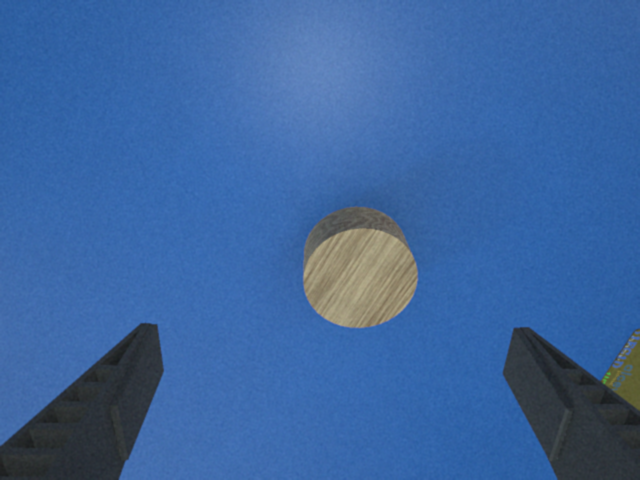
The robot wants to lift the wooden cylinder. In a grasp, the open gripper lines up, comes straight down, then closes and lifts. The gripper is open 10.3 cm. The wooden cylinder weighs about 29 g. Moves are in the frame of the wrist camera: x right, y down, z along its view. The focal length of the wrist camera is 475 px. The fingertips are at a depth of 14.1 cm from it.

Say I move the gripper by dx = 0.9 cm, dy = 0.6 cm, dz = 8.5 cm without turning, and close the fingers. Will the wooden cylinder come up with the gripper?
No.
